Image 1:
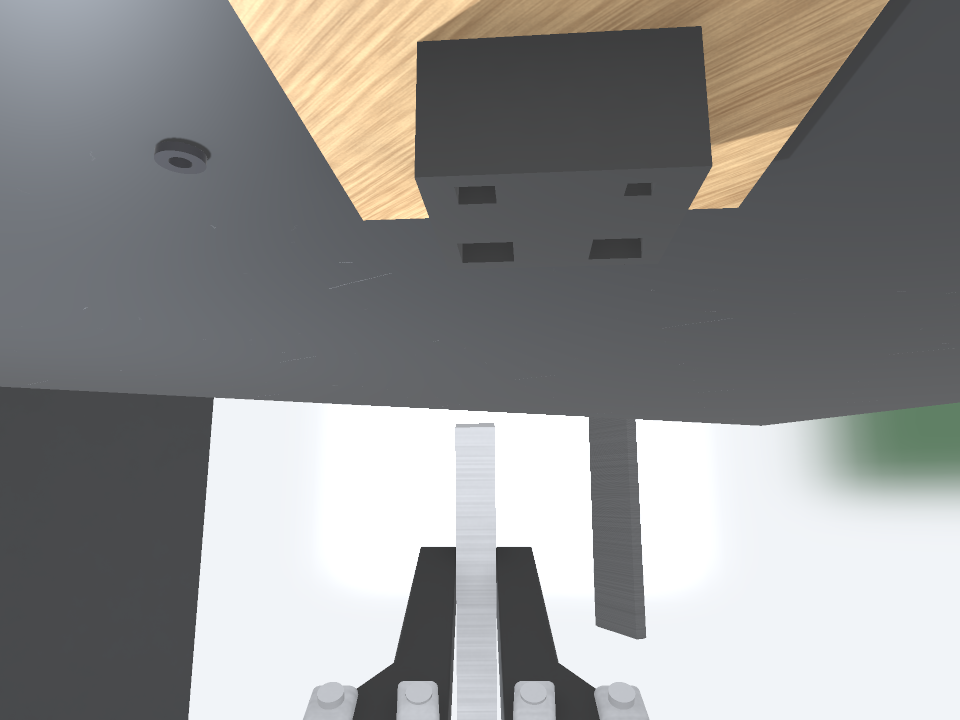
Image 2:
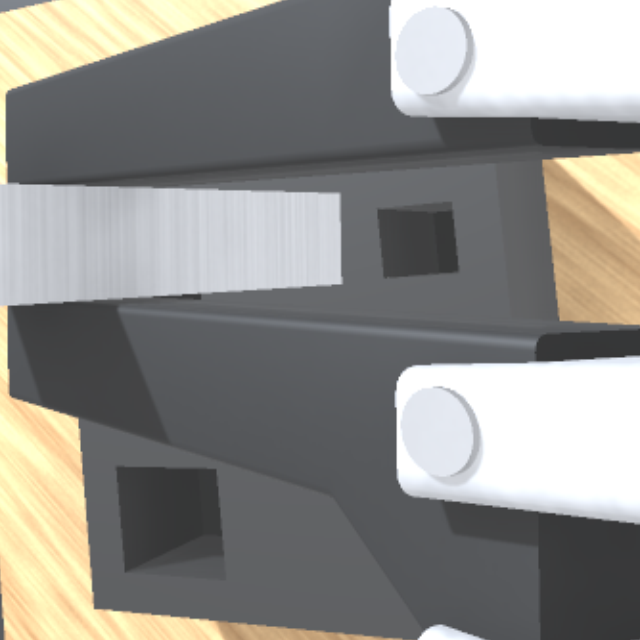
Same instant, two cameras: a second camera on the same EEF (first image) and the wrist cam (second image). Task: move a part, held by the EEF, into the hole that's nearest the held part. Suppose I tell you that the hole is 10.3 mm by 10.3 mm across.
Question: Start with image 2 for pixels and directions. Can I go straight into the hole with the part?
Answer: No. Tilt the part's rear end 12° right, pivoting on its tip. Turn it 5° counterclockwise, as seen from its rear end. Shift the part 3.0 mm left. Then push it straight in.
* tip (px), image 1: [475, 425]
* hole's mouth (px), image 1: [476, 195]
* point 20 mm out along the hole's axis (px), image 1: [476, 267]
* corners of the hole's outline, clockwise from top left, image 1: [454, 187], [494, 185], [496, 203], [458, 204]
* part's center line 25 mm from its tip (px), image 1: [475, 529]
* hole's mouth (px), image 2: [417, 240]
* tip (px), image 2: [299, 239]
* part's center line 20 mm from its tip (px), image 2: [188, 240]
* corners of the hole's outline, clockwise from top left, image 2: [376, 208], [451, 201], [459, 273], [383, 278]
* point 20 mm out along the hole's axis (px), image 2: [378, 240]
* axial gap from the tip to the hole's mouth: 60.7 mm
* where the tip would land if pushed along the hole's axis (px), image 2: [439, 238]
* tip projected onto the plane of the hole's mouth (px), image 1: [475, 190]
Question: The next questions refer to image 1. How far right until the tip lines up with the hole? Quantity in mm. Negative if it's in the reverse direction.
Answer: 0.3
